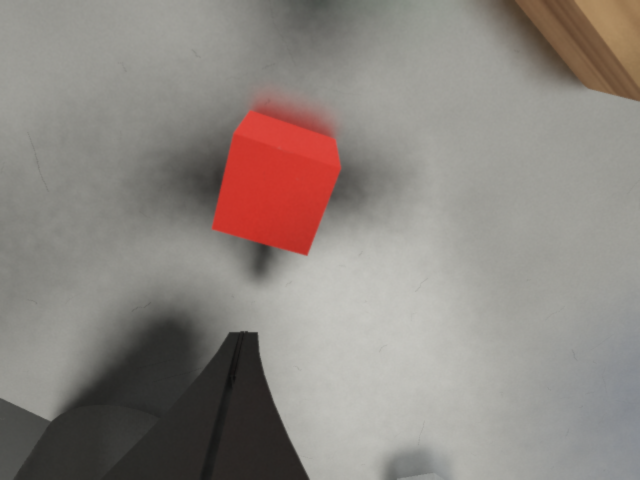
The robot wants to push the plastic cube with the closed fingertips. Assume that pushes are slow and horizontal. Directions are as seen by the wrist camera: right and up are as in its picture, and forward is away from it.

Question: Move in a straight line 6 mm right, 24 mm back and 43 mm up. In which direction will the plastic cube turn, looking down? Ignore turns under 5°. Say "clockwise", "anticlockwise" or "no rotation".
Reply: clockwise

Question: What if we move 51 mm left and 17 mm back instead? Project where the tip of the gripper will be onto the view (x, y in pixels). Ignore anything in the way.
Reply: (49, 353)

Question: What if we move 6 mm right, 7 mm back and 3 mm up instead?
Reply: (258, 331)
